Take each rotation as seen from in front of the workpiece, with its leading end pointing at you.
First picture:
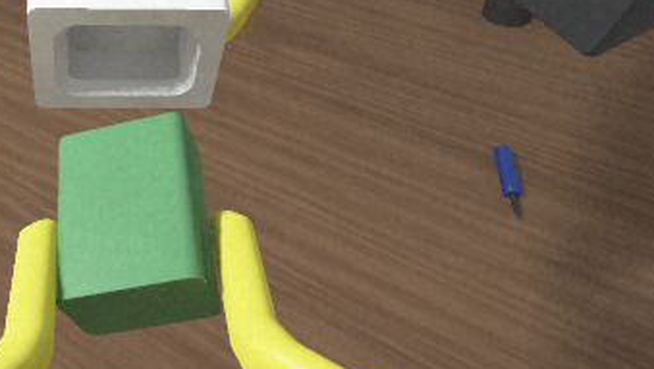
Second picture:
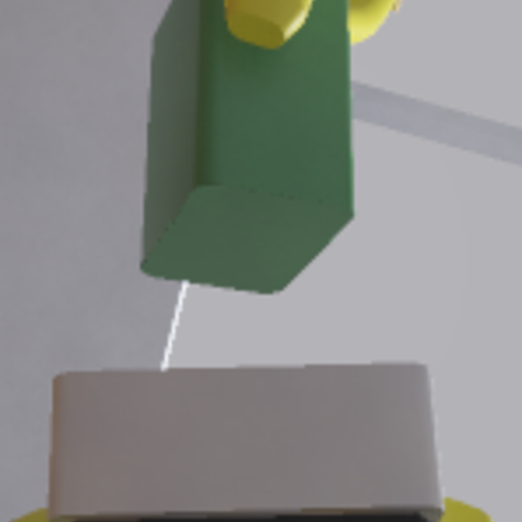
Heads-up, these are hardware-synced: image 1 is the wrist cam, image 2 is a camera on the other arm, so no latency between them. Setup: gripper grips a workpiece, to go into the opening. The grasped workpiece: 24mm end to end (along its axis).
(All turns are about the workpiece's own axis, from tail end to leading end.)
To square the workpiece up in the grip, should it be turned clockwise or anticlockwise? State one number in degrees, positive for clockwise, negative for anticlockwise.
-16
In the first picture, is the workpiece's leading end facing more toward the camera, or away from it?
Away
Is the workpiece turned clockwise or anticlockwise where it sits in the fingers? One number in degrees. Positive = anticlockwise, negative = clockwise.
-16
